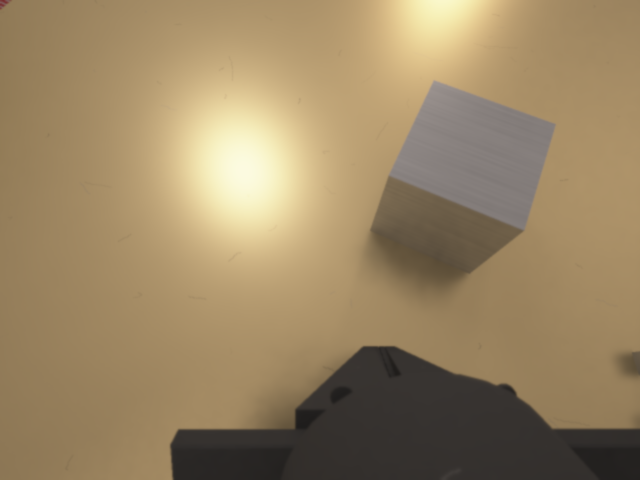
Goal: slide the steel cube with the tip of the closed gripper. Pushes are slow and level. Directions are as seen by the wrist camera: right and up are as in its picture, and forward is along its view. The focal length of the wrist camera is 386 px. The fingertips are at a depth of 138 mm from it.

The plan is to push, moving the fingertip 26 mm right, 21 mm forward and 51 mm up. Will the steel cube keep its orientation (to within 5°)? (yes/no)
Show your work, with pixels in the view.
The push goes from (377, 364) to (433, 223).
In the view, it goes mostly up.
The center of mass is at (452, 183). Projected to the push's height, it's at (447, 190).
The push's line passes through the center of mass.
Pushing up, through the center of mass, slides it with almost no turn.
Answer: yes
